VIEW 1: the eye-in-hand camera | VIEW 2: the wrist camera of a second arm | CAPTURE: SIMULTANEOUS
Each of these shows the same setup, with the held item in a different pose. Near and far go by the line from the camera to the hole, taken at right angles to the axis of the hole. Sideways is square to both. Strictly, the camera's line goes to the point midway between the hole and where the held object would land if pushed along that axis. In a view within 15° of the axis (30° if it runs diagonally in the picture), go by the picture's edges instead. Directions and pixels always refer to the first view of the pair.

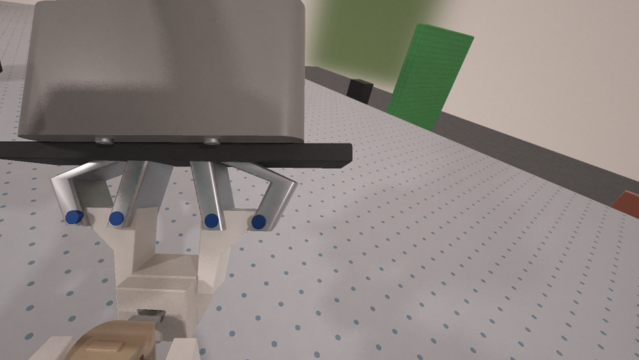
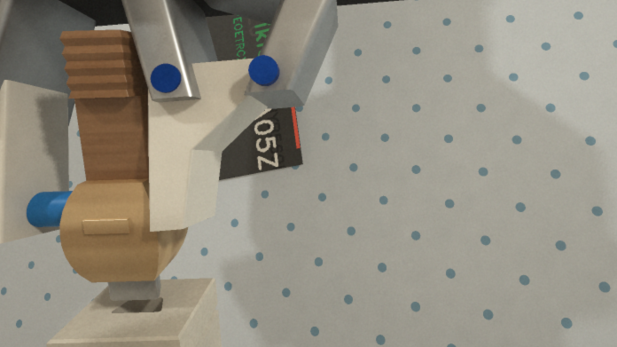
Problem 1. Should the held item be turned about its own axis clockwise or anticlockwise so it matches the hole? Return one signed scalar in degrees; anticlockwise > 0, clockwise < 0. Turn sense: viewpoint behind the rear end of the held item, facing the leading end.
0
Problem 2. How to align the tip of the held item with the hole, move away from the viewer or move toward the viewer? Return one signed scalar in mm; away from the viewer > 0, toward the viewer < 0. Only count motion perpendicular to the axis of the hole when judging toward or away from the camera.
0.0
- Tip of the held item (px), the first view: [147, 321]
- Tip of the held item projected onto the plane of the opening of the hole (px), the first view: [151, 315]

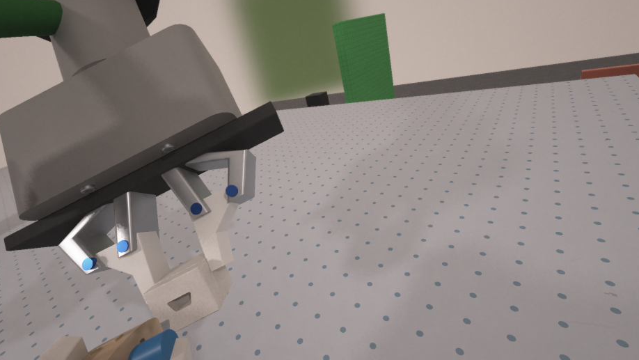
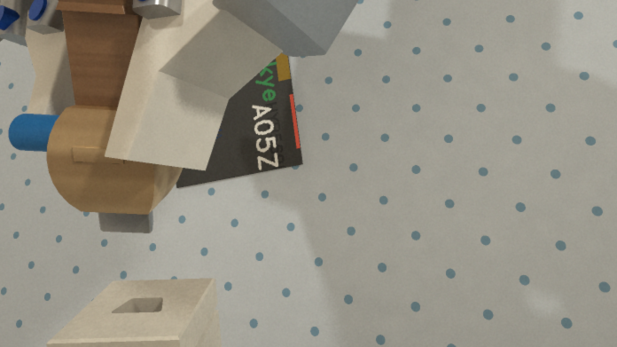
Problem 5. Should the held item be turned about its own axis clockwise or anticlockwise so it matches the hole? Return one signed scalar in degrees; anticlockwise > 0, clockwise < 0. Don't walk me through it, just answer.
-1
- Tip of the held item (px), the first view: [159, 331]
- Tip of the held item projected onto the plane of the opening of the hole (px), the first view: [180, 302]

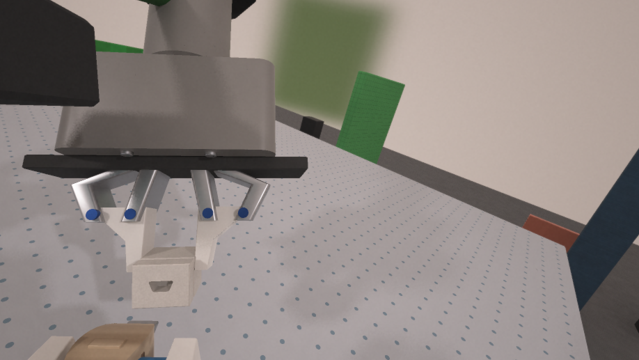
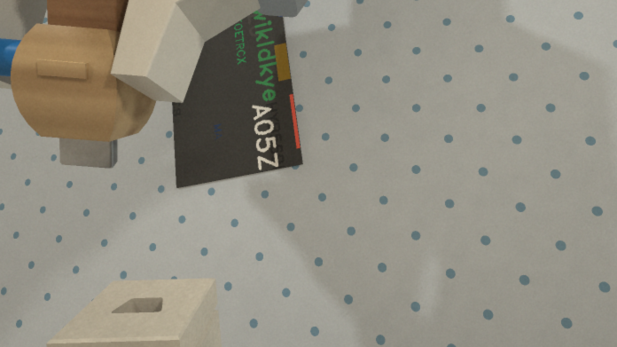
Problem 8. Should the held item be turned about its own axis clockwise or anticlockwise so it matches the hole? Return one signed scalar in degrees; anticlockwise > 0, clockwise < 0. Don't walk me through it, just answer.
0
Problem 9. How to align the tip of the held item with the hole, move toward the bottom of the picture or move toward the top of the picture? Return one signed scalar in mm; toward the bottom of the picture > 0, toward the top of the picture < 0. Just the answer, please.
0.5
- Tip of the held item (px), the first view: [144, 327]
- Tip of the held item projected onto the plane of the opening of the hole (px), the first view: [173, 284]

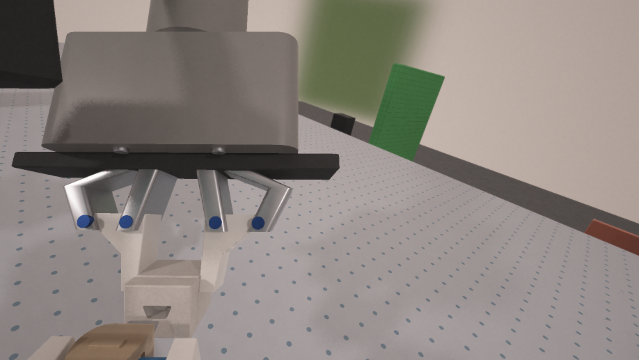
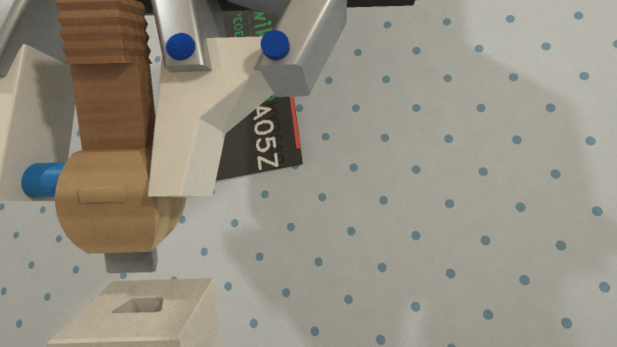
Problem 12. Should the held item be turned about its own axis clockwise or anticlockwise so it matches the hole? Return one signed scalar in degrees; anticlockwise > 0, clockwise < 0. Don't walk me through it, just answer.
0
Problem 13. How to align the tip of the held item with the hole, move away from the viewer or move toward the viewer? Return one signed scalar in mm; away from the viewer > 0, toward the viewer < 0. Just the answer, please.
0.0
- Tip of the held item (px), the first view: [144, 327]
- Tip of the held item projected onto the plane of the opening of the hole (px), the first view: [156, 312]

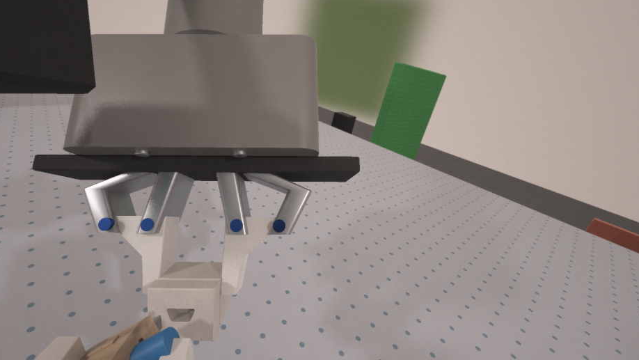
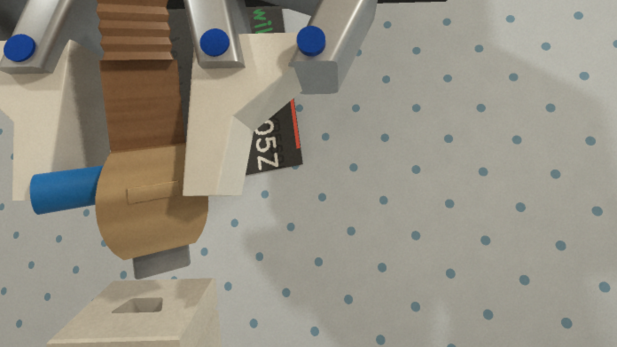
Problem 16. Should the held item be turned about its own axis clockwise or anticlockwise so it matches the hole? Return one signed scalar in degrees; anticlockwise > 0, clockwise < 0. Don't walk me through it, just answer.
-29
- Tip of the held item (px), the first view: [150, 327]
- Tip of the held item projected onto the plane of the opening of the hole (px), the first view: [163, 311]

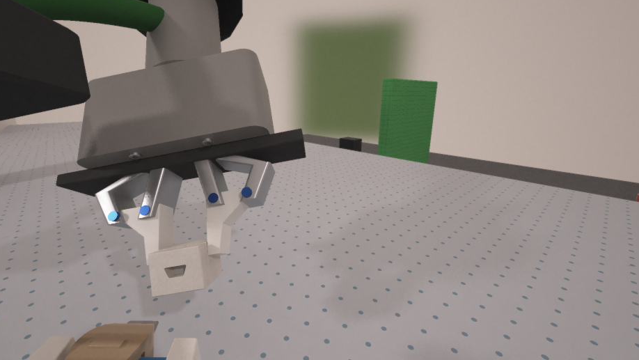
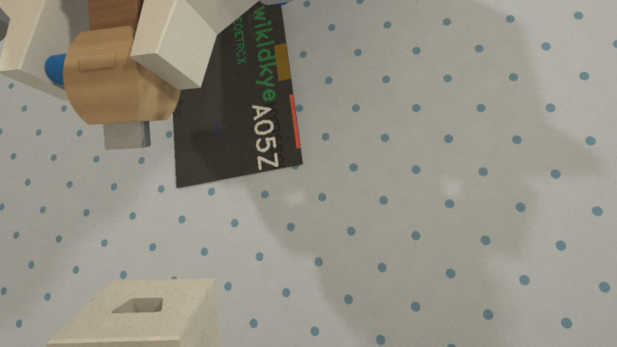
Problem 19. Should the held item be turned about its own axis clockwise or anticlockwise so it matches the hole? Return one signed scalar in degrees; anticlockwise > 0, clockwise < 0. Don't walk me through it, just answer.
11
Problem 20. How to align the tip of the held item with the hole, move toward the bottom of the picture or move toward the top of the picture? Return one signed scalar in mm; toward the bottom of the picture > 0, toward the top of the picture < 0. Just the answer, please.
-7.7
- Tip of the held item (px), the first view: [144, 327]
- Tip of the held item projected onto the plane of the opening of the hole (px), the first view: [186, 292]
